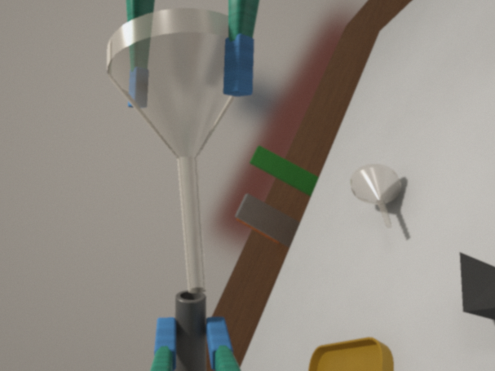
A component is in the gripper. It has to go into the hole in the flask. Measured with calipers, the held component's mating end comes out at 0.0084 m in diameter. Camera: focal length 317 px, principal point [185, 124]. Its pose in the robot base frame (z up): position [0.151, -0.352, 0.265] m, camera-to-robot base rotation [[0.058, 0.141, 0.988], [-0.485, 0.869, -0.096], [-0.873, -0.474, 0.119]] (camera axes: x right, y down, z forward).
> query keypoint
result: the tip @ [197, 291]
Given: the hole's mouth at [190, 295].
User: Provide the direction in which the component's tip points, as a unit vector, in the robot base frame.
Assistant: [-0.15, 0.82, -0.55]
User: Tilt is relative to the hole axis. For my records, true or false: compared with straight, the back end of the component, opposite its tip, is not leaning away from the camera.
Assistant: False
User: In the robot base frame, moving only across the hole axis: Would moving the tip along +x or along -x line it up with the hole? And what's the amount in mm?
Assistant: 27.4 mm +x
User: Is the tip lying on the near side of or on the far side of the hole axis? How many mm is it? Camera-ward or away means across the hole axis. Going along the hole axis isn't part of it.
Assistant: 27.5 mm to the near side
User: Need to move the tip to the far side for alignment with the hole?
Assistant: yes
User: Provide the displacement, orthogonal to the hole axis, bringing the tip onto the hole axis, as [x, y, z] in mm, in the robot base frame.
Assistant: [27.4, 1.7, 3.1]
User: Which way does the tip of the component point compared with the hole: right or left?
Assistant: Right
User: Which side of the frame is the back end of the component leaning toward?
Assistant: Left
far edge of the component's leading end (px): [197, 289]
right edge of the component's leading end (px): [206, 290]
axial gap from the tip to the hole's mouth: 11.7 mm
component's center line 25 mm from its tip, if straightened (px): [197, 221]
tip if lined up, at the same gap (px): [190, 268]
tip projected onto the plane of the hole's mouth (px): [197, 325]
